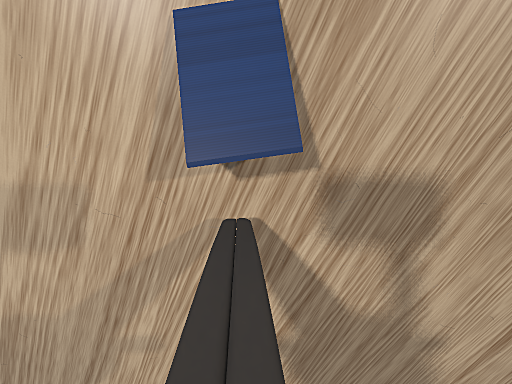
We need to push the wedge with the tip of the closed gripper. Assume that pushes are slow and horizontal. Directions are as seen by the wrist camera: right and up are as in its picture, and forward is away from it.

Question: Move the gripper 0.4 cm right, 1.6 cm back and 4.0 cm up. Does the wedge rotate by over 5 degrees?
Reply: No
